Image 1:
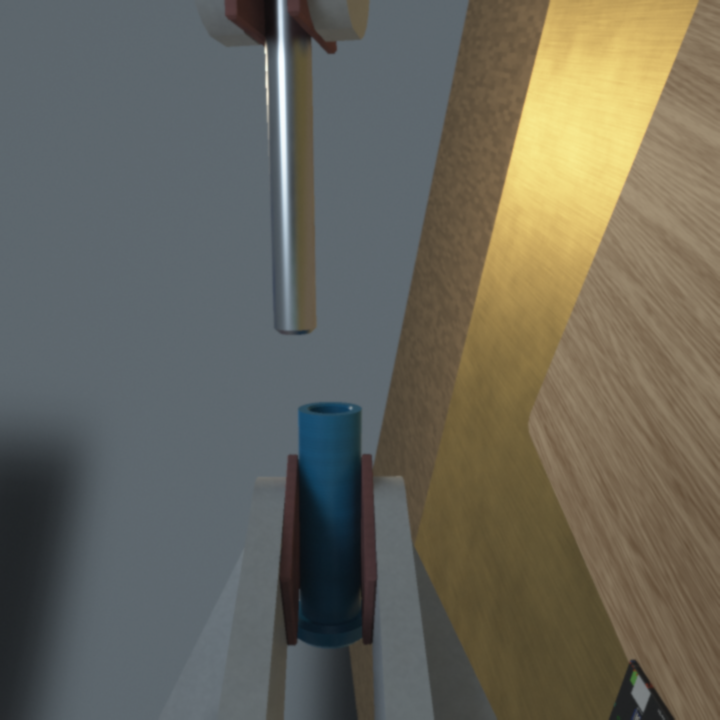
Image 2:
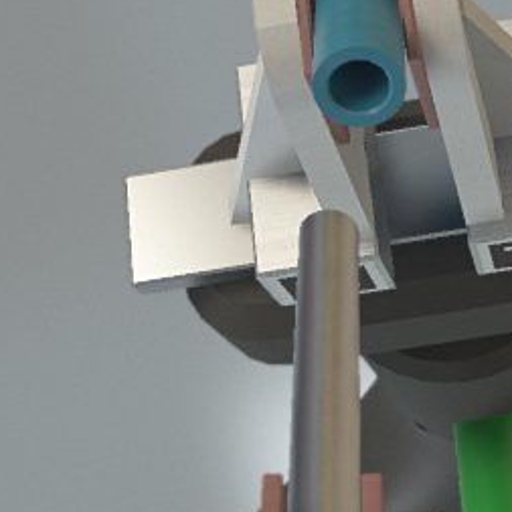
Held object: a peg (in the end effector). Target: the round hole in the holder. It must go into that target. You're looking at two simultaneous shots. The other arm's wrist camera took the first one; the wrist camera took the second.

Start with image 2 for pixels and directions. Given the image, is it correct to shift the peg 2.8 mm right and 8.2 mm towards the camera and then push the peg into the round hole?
No. Swing the peg's tail end 3° towards the camera, pivoting on its tip. Then make that move, and push it straight in.
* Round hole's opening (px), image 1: (330, 408)
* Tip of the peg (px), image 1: (295, 332)
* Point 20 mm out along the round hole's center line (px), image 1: (329, 272)
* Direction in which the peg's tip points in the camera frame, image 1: [0.00, 0.98, 0.20]
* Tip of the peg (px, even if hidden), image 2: (329, 227)
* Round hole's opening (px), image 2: (359, 87)
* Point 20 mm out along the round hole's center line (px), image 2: (360, 208)
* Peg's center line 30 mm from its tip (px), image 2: (324, 472)
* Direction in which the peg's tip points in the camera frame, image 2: [-0.02, -0.66, 0.75]
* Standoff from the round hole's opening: 12.1 mm
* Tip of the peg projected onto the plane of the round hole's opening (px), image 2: (330, 155)
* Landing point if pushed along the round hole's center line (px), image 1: (296, 420)
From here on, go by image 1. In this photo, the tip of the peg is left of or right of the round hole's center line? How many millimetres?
Left, 4.8 mm
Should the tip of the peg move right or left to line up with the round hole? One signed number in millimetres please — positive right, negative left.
+4.8
